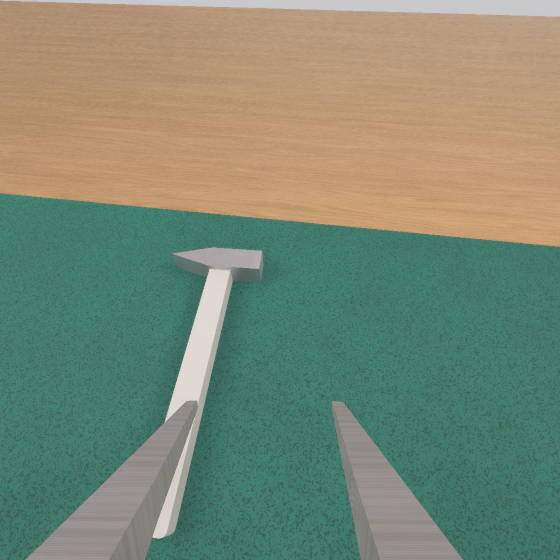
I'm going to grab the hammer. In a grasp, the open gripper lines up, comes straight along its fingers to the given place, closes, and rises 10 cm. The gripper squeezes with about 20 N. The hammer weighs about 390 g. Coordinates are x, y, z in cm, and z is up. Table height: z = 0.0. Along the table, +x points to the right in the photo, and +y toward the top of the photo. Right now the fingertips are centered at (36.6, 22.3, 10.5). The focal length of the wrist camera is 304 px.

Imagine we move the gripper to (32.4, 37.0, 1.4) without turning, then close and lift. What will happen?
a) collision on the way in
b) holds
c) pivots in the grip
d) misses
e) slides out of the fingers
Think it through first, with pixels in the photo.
Open fingertips: (200, 277) and (265, 277)
Their height above the table: 1.4 cm
Way in: clear.
The fingers overlap it by 1.0 cm from their tips.
Width at the pads: 2.1 cm
Once gripped, the pads press on it head-on.
Weight: about 390 g
Center of mass: (223, 276)
The pads can hold that.
Answer: b

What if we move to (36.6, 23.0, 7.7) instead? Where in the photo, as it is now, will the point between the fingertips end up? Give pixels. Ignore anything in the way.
(267, 403)

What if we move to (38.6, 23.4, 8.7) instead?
(300, 392)

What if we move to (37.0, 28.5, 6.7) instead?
(275, 327)

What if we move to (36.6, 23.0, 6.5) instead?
(268, 409)
